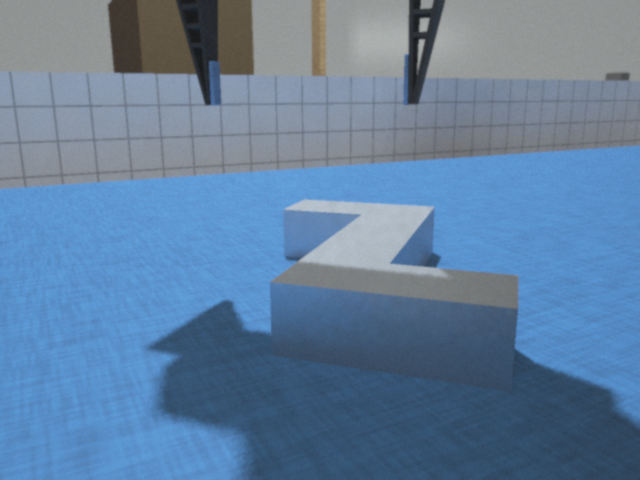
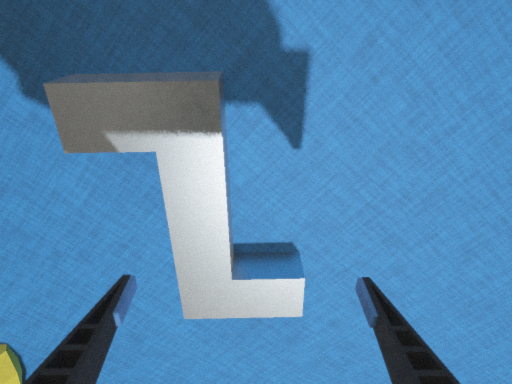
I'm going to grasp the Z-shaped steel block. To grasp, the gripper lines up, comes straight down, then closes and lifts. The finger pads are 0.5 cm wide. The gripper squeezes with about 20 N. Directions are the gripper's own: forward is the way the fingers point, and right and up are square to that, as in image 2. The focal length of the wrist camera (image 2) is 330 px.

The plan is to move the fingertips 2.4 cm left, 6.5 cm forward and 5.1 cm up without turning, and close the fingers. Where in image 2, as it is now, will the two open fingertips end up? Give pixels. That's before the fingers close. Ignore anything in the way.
[109, 82] and [279, 86]

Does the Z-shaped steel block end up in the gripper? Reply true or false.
false
